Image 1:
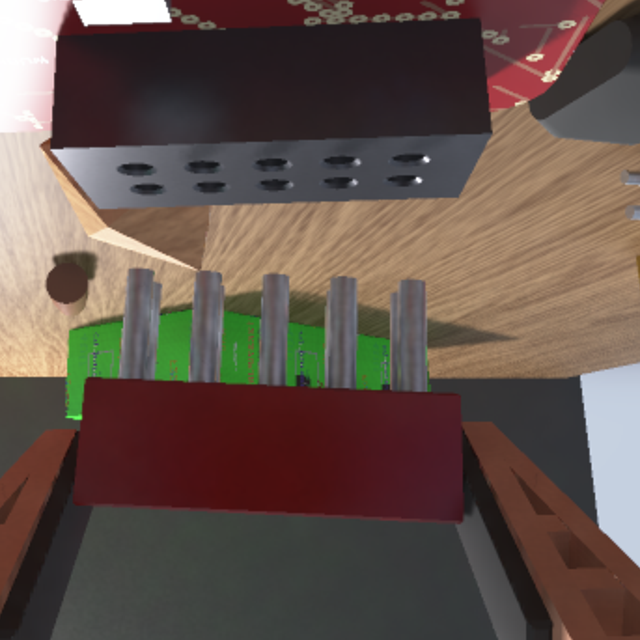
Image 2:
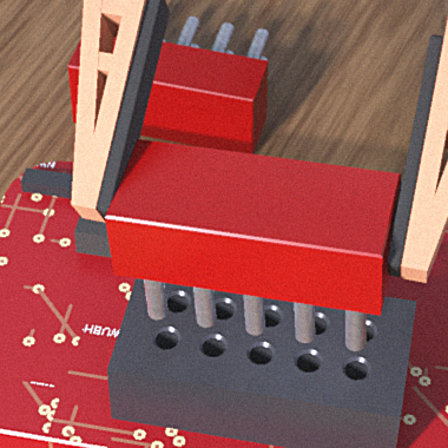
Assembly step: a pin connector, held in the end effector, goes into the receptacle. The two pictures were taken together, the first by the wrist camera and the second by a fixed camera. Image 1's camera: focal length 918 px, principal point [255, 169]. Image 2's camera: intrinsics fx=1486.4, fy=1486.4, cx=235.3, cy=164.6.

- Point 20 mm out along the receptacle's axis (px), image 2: [268, 256]
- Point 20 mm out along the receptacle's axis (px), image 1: [277, 341]
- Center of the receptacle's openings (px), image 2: [265, 334]
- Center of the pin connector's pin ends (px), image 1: [275, 282]
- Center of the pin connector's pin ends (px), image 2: [261, 308]
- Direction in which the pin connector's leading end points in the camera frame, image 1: [0.05, -0.95, 0.31]
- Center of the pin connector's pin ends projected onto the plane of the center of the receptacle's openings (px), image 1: [273, 186]
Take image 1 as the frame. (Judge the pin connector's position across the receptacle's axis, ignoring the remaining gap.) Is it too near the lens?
No
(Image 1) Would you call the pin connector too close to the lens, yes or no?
No
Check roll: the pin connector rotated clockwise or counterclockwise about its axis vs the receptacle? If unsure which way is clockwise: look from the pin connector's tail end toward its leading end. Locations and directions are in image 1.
Clockwise
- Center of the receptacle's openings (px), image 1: [273, 175]
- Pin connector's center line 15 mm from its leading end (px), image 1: [271, 409]
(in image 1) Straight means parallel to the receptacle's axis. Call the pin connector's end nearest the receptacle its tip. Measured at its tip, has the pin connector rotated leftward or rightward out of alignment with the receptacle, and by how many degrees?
Rightward, 4°
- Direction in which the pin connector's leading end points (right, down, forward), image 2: [0.05, 0.71, 0.70]
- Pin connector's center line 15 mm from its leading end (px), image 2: [257, 245]
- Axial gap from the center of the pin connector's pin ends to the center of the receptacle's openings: 12.3 mm
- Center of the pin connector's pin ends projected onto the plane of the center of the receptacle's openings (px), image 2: [259, 355]
